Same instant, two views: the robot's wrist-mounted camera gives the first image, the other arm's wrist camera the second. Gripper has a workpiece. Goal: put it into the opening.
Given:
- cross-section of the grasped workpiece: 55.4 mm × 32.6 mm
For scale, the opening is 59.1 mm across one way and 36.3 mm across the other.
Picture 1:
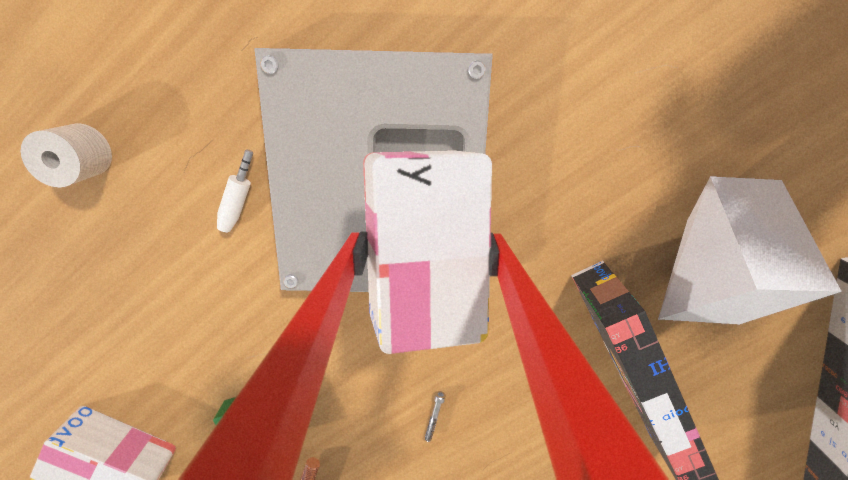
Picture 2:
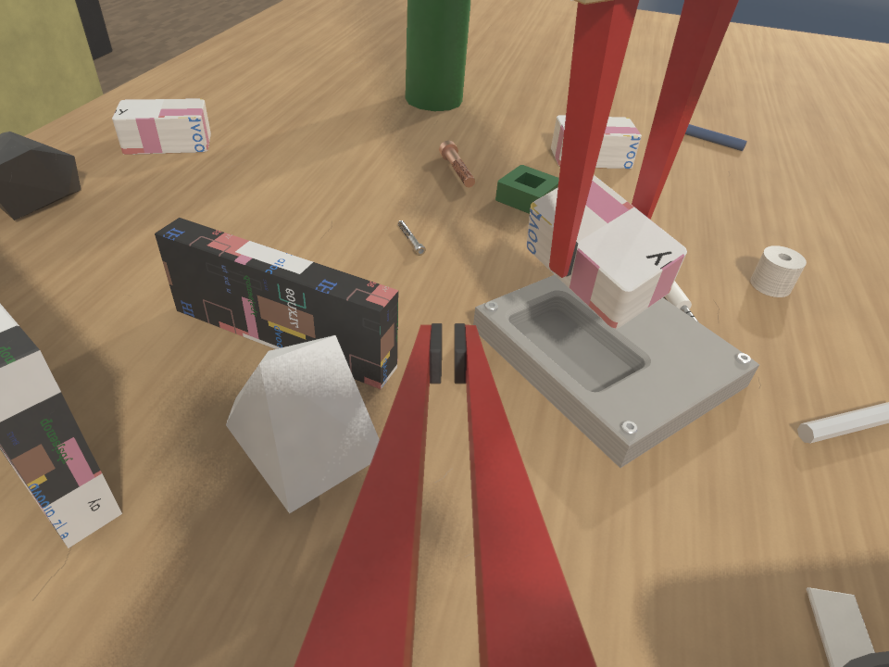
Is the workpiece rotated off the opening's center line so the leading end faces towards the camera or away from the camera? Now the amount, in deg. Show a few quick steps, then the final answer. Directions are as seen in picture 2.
Leading end at x=595, y=268
20 mm back along its center line: x=604, y=235
If it were straight, that would be at x=606, y=226
The difference has a component of 7.4 px towards the camera
At about 1.31 px/mm, that's 7.4 / 1.31 = 5.6 mm
Its back end leans asin(5.6 / 20) = 16° that way, so its leading end points away from the camera
Final answer: away, 16 degrees
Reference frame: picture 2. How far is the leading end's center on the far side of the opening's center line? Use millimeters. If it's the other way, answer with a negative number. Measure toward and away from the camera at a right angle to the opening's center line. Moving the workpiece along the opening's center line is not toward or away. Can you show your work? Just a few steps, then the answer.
Picture 2: leading end at x=595, y=268, opening at x=575, y=336
Picture 1: leading end at x=416, y=237, opening at x=417, y=203
Let g be the gap along the axis, d the offset away from picture 2's camera, and s the offset to the right in picture 2
s ≈ 0.6 mm
In picture 2 it looks 29.9 mm out along the axis: 0.77 g + 0.64 d = 29.9
In picture 1 it looks 0.1 mm across the axis (right is positive): -0.78 d - 0.63 s = 0.1
Solving: g = 39.3 mm, d = -0.6 mm
Final answer: -0.6
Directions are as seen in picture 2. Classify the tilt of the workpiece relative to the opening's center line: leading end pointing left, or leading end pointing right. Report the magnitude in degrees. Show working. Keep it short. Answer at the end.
Leading end at x=595, y=268
20 mm back along its center line: x=604, y=235
If it were straight, that would be at x=606, y=226
The difference has a component of 0.3 px left
At about 2.59 px/mm, that's 0.3 / 2.59 = 0.1 mm
Its back end leans asin(0.1 / 20) = 0° that way
Final answer: 0 degrees
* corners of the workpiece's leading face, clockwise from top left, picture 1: x=364, y=154, x=462, y=152, x=461, y=310, x=371, y=319
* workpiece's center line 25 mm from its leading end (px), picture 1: x=435, y=256
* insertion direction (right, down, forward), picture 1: [0.01, -0.38, 0.93]
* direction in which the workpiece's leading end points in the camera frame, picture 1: [-0.23, -0.22, 0.95]
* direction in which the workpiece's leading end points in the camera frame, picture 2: [0.04, 0.54, 0.84]
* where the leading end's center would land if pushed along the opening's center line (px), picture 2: x=576, y=338
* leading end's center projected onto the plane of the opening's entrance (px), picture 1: x=418, y=201
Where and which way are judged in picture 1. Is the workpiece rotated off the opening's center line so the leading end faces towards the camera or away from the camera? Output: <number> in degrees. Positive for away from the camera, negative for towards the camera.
+10
